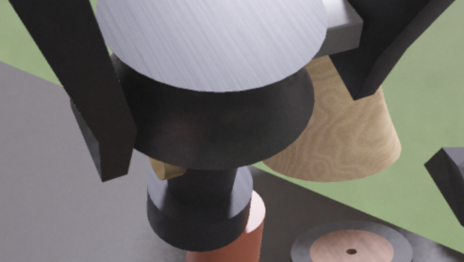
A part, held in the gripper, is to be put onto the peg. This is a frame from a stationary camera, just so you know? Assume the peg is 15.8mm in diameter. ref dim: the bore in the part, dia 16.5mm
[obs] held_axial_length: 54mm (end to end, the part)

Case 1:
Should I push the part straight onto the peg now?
No. Swing the part's back end 5 deg away from the camera, pivoting on its leading end. Move the part 6 mm right and 3 mm away from the camera. Then guide it straight on.

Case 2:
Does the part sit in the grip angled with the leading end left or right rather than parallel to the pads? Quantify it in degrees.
0 deg
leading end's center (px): (198, 211)
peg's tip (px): (227, 208)
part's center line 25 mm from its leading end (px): (204, 127)
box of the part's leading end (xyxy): [146, 172, 249, 252]
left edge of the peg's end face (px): (189, 205)
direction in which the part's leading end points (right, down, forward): [-0.10, 0.75, 0.65]
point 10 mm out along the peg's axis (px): (230, 173)
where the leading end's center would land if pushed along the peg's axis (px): (198, 217)
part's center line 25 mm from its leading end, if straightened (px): (205, 118)
